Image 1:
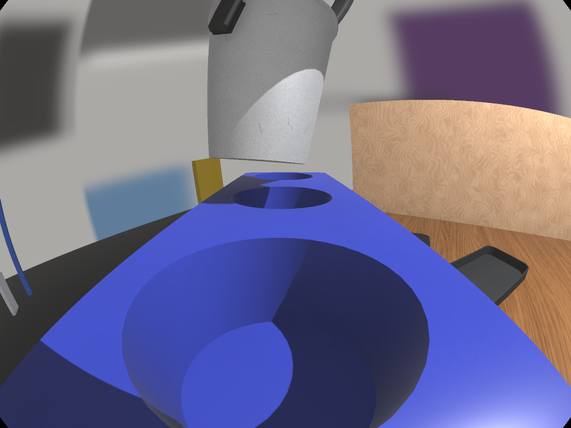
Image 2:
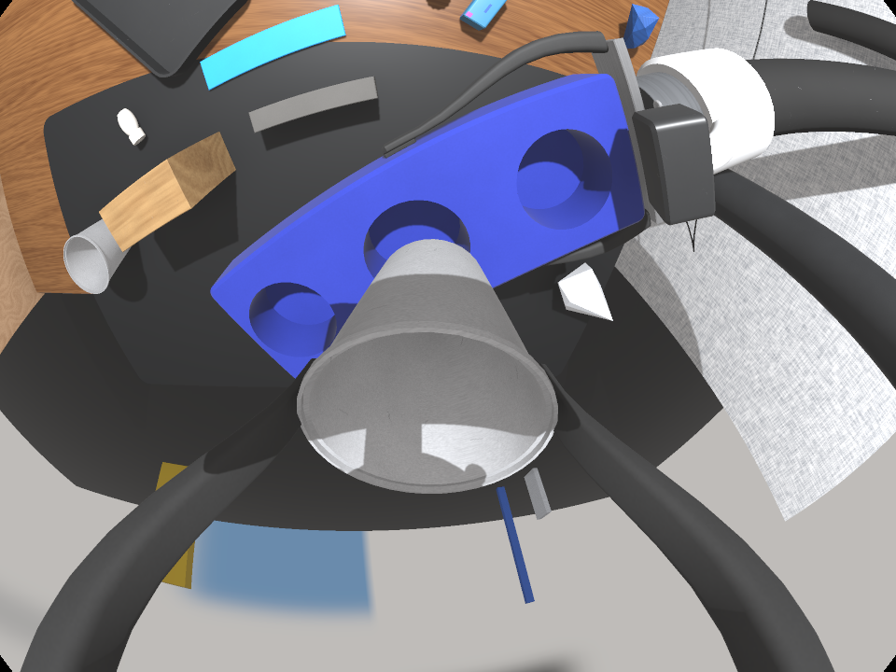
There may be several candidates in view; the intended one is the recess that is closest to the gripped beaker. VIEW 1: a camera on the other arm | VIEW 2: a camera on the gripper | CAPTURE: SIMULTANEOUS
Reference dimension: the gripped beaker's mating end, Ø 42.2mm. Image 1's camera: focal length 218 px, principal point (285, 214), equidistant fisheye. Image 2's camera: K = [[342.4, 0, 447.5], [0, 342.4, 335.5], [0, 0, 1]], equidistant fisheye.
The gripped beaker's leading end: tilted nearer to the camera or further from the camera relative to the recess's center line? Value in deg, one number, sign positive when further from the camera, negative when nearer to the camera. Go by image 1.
-4
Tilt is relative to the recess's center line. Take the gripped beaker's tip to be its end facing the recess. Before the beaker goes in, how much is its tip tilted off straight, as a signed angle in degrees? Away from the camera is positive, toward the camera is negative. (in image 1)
-4°
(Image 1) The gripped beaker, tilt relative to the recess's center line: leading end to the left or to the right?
Left
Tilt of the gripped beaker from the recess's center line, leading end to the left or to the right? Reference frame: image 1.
Left
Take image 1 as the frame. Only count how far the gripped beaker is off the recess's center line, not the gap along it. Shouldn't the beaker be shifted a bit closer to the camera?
Yes
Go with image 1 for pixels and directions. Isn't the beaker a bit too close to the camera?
No
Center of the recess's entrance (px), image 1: (281, 195)
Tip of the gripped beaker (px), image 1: (257, 160)
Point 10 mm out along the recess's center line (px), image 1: (281, 173)
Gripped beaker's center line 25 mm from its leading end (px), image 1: (262, 105)
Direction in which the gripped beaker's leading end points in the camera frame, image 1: [-0.09, 0.97, 0.22]
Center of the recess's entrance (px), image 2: (417, 251)
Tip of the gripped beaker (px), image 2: (431, 289)
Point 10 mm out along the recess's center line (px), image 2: (418, 262)
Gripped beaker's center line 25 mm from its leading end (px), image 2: (430, 325)
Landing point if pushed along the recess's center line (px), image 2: (428, 270)
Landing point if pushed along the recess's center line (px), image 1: (258, 195)
